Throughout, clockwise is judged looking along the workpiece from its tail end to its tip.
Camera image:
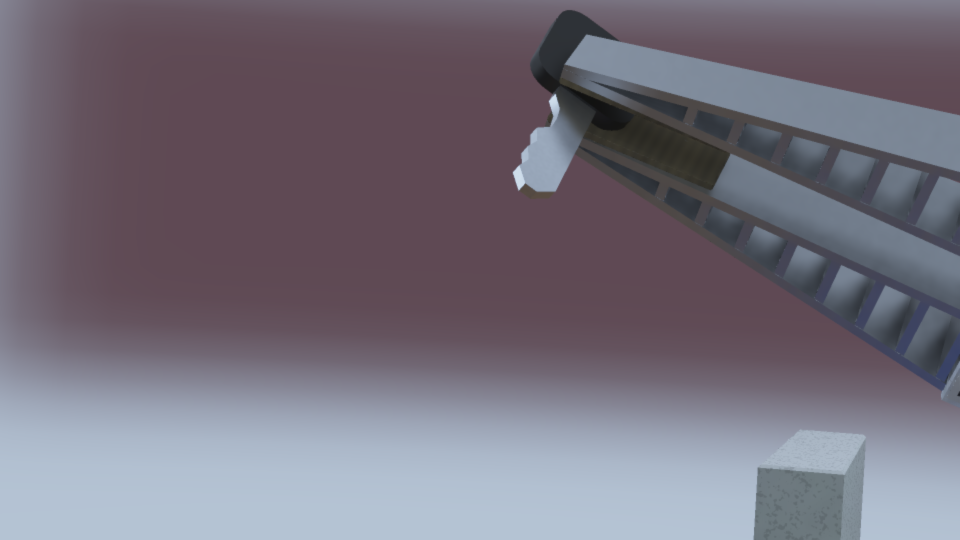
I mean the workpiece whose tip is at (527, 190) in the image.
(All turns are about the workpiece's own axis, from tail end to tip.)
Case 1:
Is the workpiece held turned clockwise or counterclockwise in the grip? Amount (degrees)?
19.0° counterclockwise
